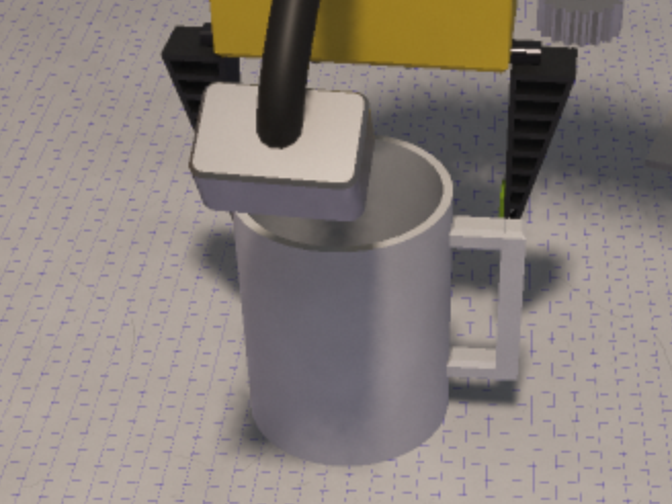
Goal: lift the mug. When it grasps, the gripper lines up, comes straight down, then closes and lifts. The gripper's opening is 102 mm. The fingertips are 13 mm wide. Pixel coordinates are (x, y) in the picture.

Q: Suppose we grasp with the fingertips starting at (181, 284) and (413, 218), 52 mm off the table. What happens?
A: It slips out as the fingers close.
